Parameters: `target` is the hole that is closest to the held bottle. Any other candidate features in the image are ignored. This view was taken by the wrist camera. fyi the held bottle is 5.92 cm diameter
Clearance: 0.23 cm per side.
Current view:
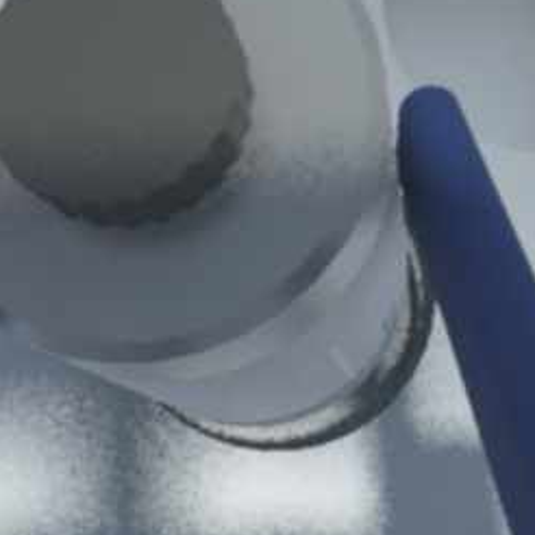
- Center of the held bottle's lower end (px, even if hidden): (252, 271)
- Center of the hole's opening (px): (272, 285)
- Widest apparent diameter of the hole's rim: 328 px
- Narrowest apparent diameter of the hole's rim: 318 px
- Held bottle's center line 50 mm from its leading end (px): (210, 216)
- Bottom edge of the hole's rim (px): (276, 451)
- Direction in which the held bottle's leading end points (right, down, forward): [0.21, 0.26, 0.94]
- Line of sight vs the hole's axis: 10°
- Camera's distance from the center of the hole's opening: 26.6 cm
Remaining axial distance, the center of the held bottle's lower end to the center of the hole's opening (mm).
Hard to tell when looking along the axis: about 0 to 24 mm. A look from the side would settle it.
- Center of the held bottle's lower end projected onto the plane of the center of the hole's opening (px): (250, 276)
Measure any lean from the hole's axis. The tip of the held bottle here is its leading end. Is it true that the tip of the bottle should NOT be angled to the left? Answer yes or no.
no
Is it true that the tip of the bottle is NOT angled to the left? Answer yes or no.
yes
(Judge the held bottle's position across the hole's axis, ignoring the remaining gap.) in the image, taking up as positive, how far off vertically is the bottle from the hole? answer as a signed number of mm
+1.8 mm
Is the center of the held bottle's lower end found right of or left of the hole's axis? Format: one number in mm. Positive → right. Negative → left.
-4.1
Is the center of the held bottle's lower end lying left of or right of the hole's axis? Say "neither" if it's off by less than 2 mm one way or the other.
Left
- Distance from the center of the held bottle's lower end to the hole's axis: 4.5 mm
